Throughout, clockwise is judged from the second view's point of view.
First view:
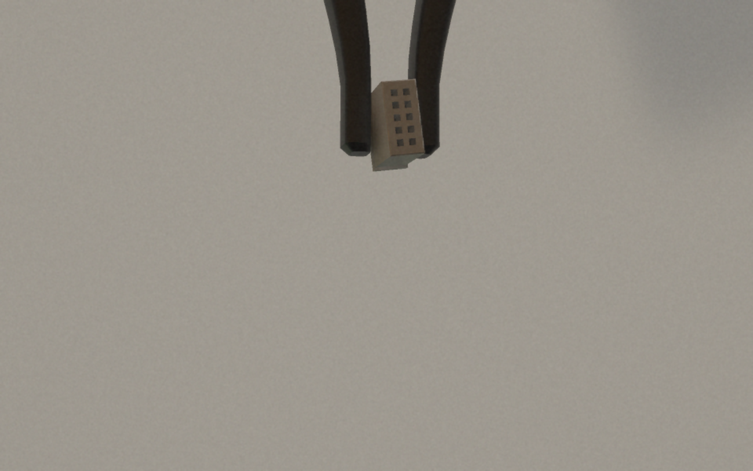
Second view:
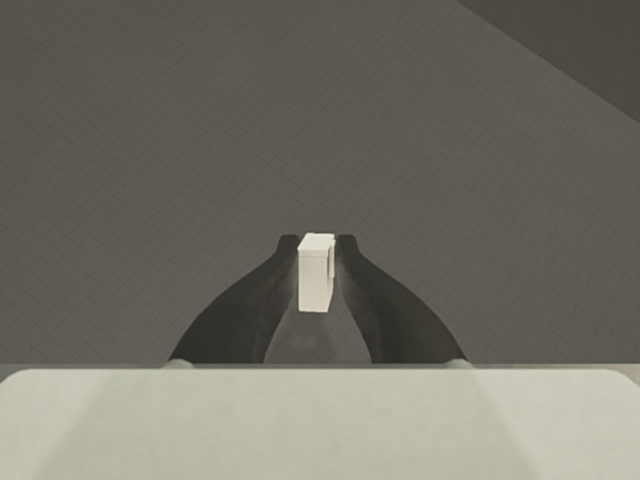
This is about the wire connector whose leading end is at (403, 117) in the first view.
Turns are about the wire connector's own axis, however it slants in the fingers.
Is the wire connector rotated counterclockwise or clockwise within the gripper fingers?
Clockwise
